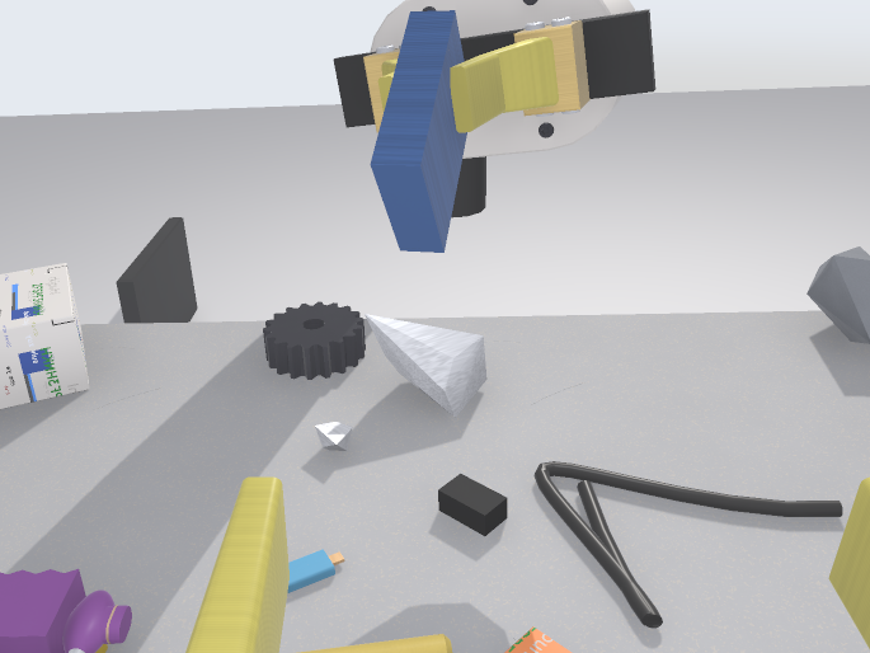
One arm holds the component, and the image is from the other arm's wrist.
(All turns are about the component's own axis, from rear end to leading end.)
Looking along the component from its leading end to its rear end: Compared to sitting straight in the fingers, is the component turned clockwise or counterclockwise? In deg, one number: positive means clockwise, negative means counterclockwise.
+10
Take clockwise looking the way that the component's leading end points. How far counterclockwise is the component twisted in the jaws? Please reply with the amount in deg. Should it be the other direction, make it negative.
+10
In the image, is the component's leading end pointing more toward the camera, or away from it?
toward
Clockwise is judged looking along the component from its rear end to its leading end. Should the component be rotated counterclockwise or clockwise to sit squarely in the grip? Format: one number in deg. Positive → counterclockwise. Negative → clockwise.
-10
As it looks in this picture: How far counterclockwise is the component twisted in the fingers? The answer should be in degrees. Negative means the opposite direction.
-10
